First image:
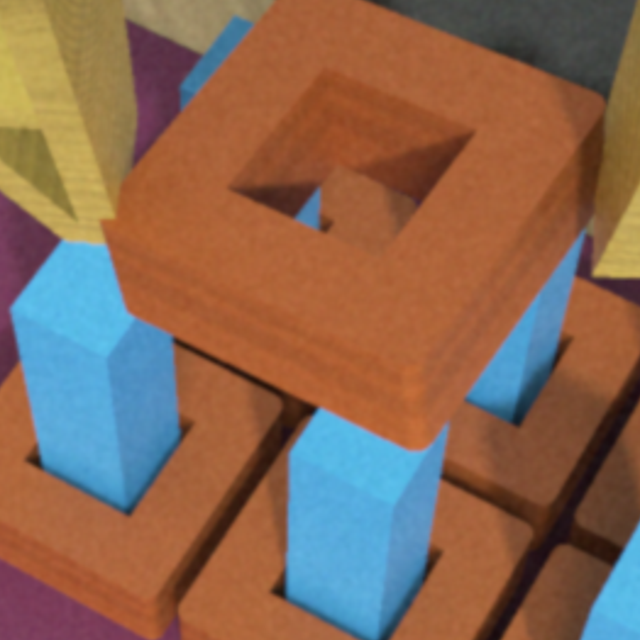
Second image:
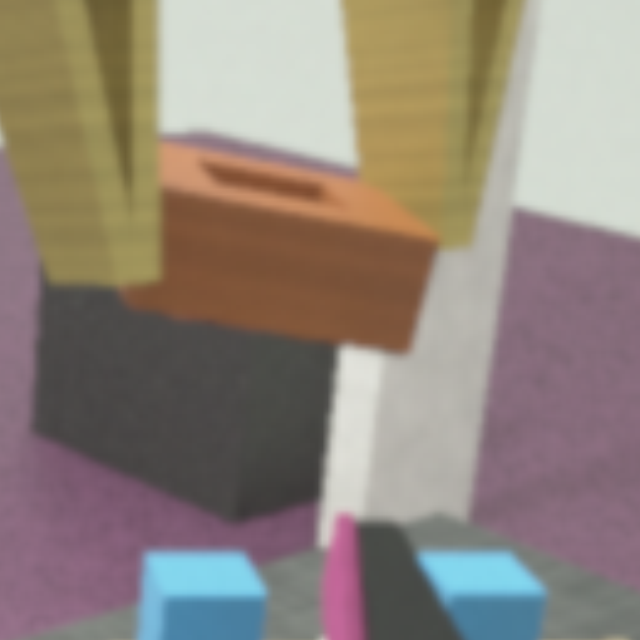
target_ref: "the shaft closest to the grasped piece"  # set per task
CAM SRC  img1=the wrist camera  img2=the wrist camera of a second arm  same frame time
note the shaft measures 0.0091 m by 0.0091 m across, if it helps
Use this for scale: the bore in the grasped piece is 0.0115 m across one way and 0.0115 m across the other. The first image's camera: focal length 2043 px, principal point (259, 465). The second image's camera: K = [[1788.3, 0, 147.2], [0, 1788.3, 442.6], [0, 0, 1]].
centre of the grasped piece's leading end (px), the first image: (363, 254)
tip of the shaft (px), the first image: (370, 434)
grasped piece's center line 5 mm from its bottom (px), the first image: (357, 207)
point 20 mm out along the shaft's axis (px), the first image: (383, 295)
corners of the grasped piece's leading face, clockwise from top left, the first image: (311, 74), (608, 198), (422, 460), (118, 311)
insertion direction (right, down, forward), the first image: [0.00, 0.46, 0.89]
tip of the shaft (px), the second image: (205, 573)
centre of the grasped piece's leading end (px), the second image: (244, 296)
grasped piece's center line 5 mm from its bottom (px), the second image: (257, 239)
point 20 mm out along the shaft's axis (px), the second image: (225, 357)
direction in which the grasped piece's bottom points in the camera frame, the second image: [-0.21, 0.93, 0.30]
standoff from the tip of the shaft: 25.2 mm
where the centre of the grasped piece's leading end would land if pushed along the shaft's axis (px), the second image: (218, 569)
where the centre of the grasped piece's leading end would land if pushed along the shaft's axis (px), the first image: (349, 434)
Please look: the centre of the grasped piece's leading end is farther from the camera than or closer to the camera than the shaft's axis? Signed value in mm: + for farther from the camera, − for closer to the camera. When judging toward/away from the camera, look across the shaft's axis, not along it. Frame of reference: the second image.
1.2
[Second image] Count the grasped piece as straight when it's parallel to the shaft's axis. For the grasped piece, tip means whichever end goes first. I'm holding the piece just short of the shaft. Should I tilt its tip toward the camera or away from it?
Away from the camera.
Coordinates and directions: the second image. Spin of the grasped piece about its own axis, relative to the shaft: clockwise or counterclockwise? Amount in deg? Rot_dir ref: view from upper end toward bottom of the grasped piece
clockwise, 3°
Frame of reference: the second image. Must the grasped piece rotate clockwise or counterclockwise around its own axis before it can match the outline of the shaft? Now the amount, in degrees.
counterclockwise, 3°
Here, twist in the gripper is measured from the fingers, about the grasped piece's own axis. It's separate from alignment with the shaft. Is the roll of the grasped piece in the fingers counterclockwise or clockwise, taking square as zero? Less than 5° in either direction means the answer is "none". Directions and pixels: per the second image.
clockwise
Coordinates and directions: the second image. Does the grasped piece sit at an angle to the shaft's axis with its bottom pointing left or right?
left
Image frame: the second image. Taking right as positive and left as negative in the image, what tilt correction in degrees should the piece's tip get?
8°
